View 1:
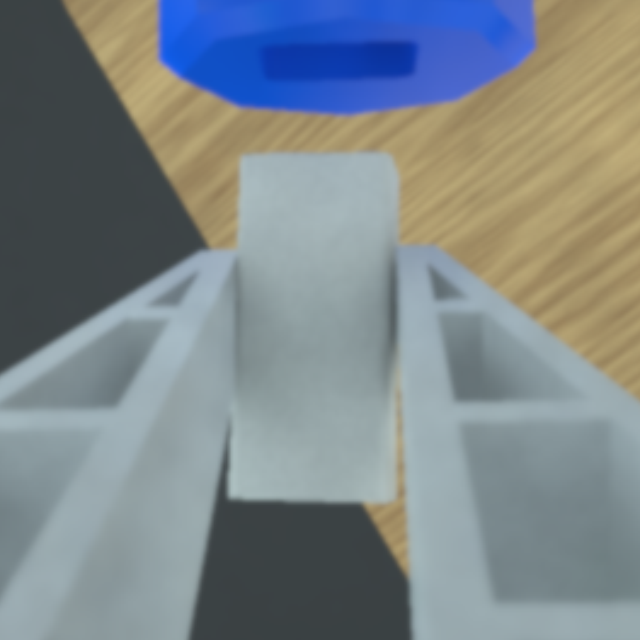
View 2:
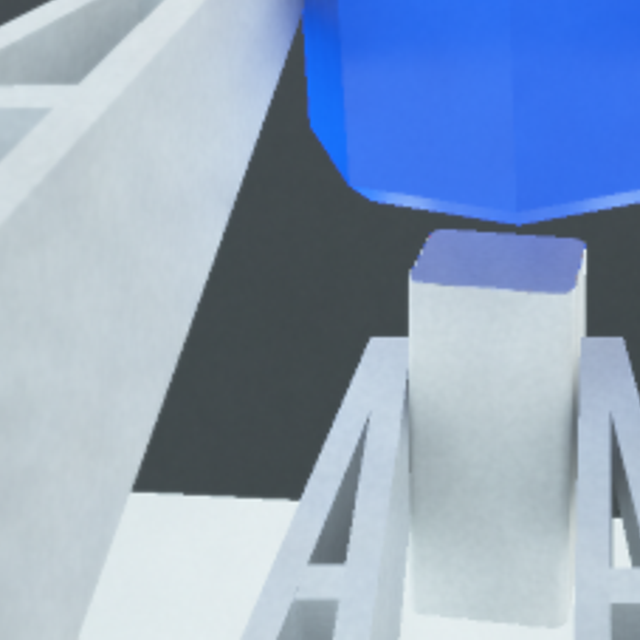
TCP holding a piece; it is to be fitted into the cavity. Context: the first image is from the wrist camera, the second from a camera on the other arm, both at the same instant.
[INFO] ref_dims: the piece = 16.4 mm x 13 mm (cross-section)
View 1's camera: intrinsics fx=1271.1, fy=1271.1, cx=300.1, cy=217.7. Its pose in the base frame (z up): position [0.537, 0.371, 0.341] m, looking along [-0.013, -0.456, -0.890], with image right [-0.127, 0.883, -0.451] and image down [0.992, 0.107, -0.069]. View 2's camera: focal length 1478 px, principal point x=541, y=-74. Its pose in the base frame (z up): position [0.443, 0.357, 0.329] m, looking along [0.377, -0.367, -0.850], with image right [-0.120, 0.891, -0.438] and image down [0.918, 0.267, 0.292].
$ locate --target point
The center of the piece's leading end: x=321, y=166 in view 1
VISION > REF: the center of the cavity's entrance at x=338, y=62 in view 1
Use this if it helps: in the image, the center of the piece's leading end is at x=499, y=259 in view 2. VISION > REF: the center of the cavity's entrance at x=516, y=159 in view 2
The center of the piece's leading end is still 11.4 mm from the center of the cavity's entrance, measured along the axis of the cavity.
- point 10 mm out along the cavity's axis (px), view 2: x=519, y=254

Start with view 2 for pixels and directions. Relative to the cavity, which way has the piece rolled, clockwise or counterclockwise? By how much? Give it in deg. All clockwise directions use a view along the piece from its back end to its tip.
6.4° counterclockwise
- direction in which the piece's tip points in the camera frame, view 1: [0.03, -0.98, 0.20]
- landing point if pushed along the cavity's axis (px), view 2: x=495, y=151
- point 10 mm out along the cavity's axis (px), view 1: x=340, y=150
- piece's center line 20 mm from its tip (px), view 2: x=497, y=442
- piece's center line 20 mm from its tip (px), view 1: x=317, y=347

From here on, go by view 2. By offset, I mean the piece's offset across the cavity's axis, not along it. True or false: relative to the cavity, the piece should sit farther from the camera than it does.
False

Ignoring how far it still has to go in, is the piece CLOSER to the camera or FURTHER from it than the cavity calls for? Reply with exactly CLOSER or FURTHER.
FURTHER

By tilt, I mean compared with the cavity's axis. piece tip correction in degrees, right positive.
-2.6
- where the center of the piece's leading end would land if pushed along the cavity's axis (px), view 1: x=319, y=67
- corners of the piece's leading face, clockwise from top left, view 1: x=237, y=153, x=390, y=151, x=400, y=179, x=260, y=180

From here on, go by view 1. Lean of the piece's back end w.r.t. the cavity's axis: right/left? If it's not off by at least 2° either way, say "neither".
left

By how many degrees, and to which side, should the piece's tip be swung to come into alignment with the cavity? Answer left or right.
2.5 degrees, left

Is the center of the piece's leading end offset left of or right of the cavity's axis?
left
